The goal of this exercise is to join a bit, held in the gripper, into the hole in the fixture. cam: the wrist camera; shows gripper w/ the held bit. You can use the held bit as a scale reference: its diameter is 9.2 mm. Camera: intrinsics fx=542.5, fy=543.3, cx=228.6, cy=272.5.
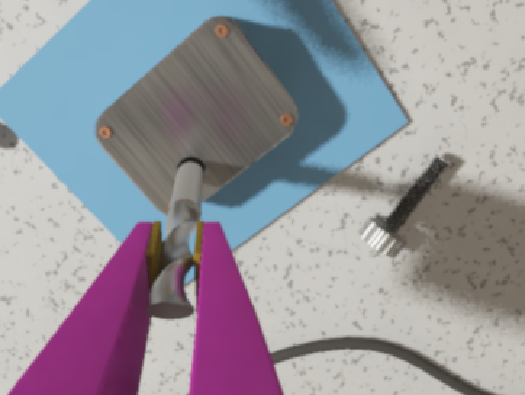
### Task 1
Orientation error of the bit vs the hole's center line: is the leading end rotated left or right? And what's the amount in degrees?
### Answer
1° left
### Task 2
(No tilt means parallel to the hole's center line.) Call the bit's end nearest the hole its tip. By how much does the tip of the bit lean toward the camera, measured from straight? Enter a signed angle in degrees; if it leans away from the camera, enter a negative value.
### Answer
-2°
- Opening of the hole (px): (191, 171)
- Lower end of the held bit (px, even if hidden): (190, 174)
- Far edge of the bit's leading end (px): (188, 184)
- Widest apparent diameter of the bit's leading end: 21 px
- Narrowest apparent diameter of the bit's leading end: 20 px
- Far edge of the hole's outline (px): (188, 185)
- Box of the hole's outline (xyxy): [176, 156, 206, 185]
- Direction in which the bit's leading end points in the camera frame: [-0.03, -0.42, 0.91]
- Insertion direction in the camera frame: [-0.01, -0.44, 0.90]
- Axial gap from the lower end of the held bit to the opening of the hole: 6.4 mm
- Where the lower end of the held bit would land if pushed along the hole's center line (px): (191, 169)
